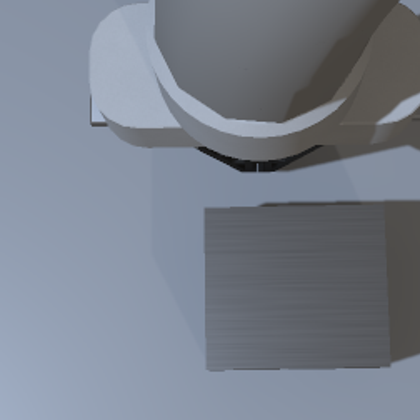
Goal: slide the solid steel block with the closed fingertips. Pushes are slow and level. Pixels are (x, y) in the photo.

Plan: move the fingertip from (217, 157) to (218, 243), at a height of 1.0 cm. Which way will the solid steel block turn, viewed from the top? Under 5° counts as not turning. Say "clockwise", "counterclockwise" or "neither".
counterclockwise
